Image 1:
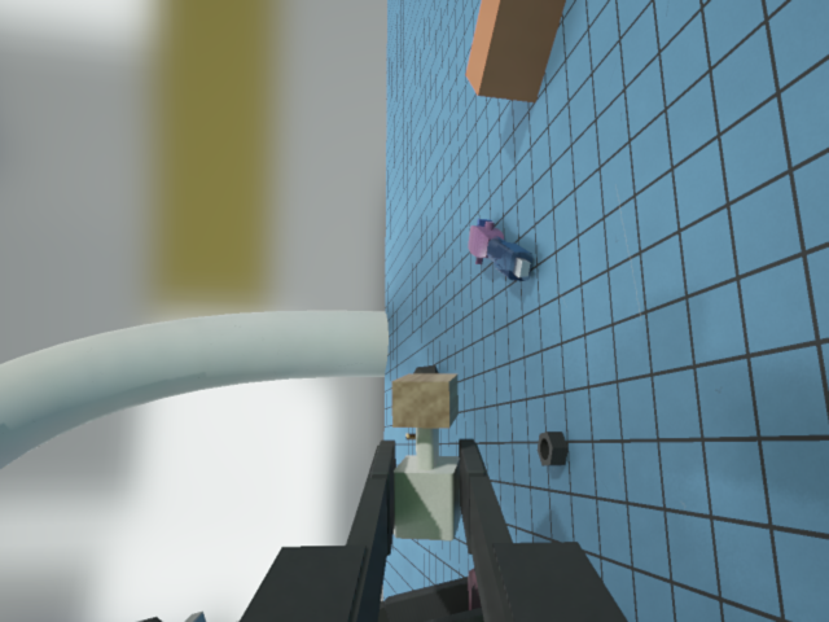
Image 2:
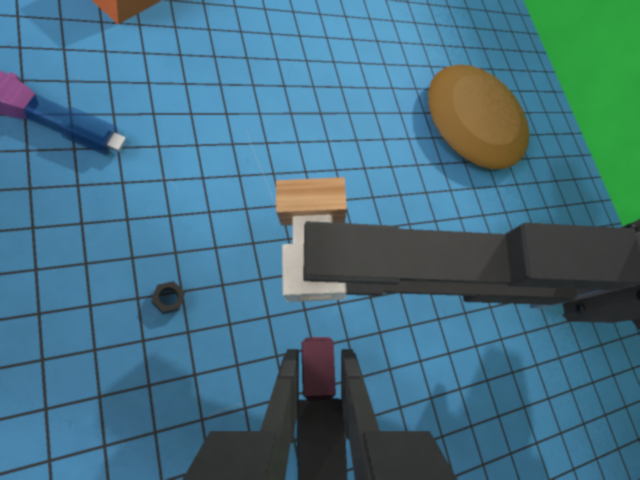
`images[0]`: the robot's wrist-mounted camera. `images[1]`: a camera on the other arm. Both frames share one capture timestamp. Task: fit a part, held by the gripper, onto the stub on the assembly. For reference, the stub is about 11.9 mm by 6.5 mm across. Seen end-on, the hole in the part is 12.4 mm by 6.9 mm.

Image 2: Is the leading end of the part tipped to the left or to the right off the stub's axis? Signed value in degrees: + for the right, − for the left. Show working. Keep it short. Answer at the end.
Leading end at (315, 297)
30 mm back along its center line: (312, 220)
If it were straight, that would be at (312, 220)
The difference has a component of 0.2 px to the left
At about 2.59 px/mm, that's 0.2 / 2.59 = 0.1 mm
Its tail end leans asin(0.1 / 30) = 0° that way
Answer: 0

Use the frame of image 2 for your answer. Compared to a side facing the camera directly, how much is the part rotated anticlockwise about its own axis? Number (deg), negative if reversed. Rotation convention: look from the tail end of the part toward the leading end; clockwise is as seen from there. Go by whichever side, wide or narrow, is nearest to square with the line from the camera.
-2

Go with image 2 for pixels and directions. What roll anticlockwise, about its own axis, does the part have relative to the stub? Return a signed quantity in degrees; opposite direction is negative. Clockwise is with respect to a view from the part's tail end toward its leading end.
-9

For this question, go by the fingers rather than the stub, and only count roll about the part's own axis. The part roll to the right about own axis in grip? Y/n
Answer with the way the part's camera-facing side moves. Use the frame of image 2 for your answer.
no

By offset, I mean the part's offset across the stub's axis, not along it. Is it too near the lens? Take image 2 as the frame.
Yes

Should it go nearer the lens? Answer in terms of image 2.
No
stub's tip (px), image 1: (480, 574)
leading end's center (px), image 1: (429, 526)
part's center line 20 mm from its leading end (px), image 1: (428, 458)
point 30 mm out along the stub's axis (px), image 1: (478, 469)
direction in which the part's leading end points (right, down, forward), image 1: [0.01, 1.00, -0.03]
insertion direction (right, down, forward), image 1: [0.02, 1.00, -0.03]
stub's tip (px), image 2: (317, 337)
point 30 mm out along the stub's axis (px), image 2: (314, 262)
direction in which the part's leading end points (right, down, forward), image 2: [0.04, 0.96, -0.29]
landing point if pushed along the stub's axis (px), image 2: (316, 334)
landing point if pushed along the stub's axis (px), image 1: (430, 571)

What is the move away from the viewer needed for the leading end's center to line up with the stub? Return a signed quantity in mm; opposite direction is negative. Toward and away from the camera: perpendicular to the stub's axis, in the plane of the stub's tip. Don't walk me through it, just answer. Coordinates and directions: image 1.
-1.3

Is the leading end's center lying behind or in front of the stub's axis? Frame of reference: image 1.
behind
